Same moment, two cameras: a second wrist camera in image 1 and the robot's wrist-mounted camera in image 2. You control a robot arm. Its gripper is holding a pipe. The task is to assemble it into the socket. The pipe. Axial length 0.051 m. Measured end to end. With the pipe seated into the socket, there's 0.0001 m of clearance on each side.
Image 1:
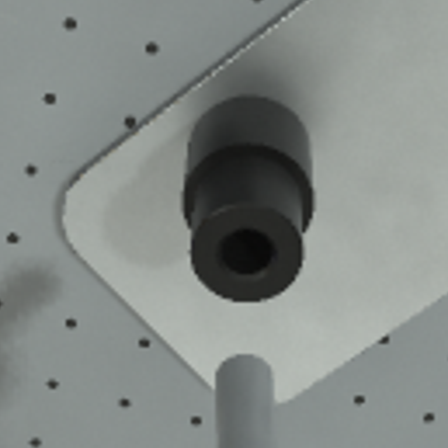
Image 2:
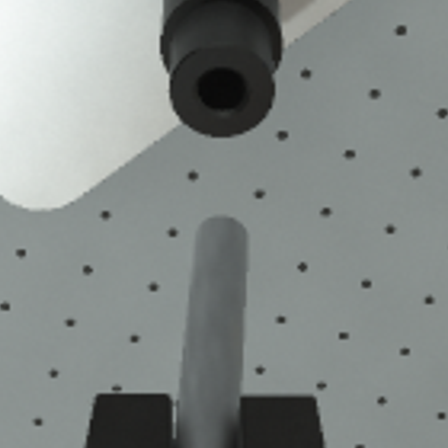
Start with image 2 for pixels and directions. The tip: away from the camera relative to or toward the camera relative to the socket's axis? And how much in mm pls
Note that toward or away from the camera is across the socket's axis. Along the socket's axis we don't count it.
away, 3.0 mm
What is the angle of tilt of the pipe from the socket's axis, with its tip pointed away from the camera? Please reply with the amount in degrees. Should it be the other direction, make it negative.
0
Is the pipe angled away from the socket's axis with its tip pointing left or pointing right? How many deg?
right, 3°
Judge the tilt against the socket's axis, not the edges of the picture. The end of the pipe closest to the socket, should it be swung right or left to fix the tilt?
It should be swung left.
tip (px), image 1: (244, 378)
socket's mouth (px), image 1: (246, 254)
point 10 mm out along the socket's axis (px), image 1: (245, 287)
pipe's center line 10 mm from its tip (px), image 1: (246, 423)
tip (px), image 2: (221, 238)
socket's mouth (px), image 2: (221, 92)
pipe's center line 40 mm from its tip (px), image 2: (207, 429)
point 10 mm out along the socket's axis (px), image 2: (222, 121)
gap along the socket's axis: 38.8 mm
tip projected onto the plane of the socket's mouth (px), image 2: (220, 108)
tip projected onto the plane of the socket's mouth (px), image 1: (247, 237)
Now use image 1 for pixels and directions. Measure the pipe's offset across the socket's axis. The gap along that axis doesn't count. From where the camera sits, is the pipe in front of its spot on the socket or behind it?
in front
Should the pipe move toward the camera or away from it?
away
